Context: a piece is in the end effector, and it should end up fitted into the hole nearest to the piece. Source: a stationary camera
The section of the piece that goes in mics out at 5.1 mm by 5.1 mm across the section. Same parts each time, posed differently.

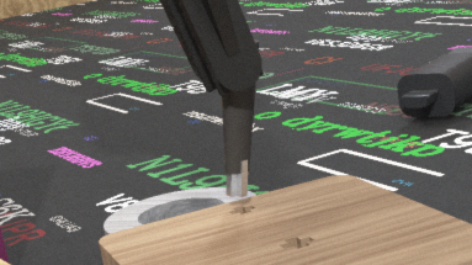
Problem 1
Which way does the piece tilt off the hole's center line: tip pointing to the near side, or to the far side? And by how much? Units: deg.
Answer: Far side, 1°
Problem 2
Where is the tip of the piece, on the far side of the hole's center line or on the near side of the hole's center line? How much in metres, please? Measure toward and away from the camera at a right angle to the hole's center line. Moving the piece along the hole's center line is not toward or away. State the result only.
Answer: Far side, 0.0035 m
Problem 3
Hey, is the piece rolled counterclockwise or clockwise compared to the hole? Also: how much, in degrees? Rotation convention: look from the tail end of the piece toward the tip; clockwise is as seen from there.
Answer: Counterclockwise, 20°
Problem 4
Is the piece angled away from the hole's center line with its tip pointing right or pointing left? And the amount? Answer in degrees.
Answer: Left, 10°
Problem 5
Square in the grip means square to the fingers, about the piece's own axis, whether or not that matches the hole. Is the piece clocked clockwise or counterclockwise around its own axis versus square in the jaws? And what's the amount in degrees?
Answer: Counterclockwise, 21°
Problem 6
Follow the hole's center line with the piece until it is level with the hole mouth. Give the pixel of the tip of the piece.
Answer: [238, 206]

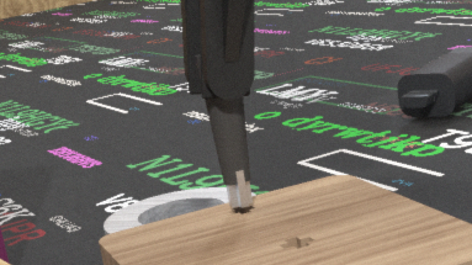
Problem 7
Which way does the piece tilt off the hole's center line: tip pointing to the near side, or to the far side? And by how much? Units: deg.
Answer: 0°
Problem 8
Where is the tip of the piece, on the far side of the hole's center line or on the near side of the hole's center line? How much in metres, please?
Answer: 0.0000 m
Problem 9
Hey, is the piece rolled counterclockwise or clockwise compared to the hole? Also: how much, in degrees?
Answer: 0°
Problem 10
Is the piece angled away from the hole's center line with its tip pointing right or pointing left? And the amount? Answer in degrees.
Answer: 0°
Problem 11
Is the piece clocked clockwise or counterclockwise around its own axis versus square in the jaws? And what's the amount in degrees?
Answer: 0°
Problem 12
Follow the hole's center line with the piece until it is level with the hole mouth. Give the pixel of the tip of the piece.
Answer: [242, 210]

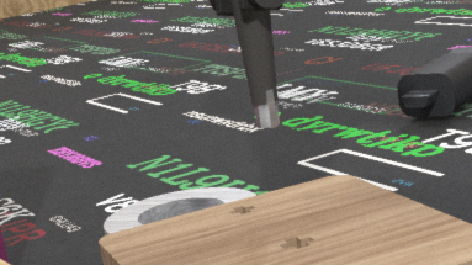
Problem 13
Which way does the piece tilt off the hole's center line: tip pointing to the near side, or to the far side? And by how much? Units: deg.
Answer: 0°
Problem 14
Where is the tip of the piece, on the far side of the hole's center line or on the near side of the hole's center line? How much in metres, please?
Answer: Far side, 0.0046 m
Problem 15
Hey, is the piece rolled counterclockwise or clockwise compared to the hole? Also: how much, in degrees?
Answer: Counterclockwise, 10°
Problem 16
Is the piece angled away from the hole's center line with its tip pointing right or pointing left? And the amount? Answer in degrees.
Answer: 0°
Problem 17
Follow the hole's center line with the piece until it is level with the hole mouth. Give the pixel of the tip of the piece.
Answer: [279, 198]

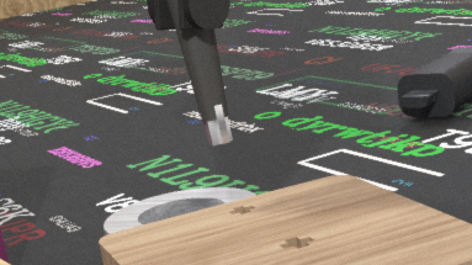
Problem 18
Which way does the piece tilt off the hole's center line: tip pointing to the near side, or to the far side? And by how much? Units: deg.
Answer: Near side, 7°
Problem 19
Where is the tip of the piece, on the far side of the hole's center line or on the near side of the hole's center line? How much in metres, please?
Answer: Near side, 0.0004 m
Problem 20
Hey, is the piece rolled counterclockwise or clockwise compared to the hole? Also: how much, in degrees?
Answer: Counterclockwise, 8°
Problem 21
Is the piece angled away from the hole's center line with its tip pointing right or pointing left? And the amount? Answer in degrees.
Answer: Right, 4°
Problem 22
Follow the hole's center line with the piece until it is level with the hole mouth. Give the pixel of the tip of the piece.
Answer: [232, 212]

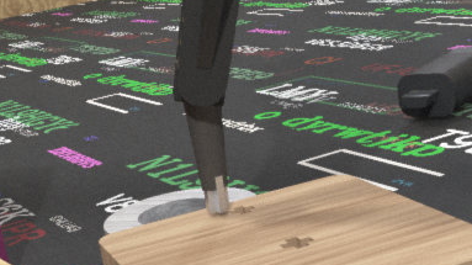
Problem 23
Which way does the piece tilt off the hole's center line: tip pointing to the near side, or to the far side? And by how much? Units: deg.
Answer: Far side, 2°
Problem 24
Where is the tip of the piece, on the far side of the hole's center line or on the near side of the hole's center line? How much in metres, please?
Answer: Near side, 0.0009 m
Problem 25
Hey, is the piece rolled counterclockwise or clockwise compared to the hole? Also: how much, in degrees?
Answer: Counterclockwise, 8°
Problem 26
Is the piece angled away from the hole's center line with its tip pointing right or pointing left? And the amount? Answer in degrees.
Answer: Left, 1°
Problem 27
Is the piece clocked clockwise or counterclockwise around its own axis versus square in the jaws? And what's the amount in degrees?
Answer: Counterclockwise, 25°
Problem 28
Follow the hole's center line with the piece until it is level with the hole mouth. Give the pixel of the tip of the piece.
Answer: [219, 214]
